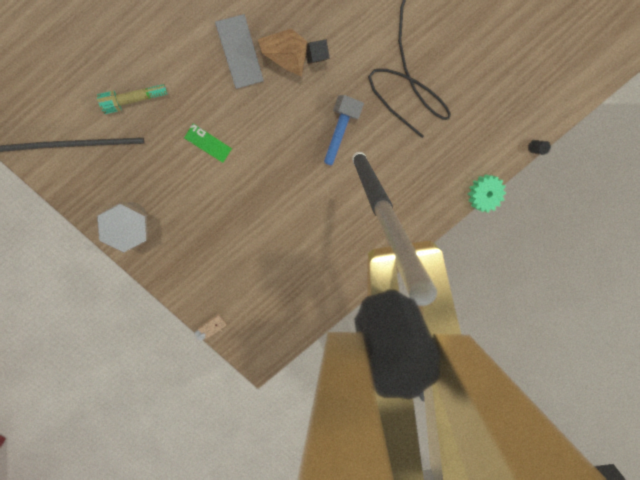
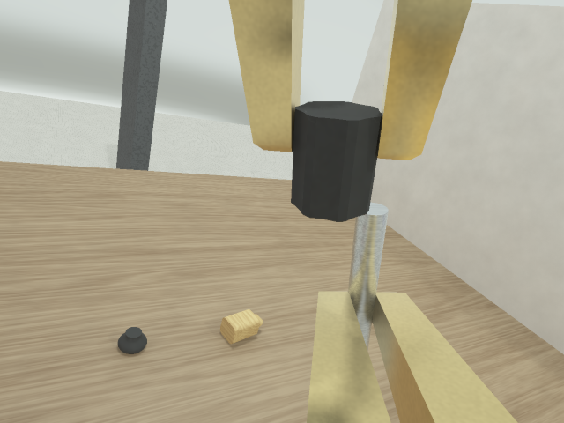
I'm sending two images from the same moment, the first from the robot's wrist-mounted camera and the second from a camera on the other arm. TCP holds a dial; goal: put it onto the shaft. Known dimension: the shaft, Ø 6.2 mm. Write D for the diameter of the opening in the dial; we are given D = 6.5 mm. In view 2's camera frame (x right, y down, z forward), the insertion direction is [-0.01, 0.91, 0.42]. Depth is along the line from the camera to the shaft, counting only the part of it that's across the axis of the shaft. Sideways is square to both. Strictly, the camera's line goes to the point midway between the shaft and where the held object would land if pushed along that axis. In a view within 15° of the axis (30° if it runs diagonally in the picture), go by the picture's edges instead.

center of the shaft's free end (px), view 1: [423, 293]
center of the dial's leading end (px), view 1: [386, 317]
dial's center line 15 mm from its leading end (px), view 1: [400, 361]
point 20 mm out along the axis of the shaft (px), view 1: [448, 346]
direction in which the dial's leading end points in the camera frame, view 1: [-0.03, -0.40, 0.92]
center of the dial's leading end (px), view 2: [329, 204]
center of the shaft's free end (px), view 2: [372, 208]
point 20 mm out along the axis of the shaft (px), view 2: [385, 105]
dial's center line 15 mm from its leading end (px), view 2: [337, 124]
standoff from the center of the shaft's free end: 0.0023 m
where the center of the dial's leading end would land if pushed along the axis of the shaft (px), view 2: [329, 214]
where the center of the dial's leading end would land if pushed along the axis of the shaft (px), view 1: [385, 312]
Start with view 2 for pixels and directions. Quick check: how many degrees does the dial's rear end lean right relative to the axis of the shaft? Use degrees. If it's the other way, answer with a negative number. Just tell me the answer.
1
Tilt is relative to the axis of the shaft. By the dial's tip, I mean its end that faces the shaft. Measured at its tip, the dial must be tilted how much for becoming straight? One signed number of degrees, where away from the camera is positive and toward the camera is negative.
-2°
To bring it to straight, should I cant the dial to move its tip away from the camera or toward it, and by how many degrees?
Tip toward the camera, 2°
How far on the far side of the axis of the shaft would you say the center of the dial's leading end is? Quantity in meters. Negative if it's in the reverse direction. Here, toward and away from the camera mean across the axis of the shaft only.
-0.0049
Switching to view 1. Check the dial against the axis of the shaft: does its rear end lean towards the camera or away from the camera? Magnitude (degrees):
away, 2 degrees
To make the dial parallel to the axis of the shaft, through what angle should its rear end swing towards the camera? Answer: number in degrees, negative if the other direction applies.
2
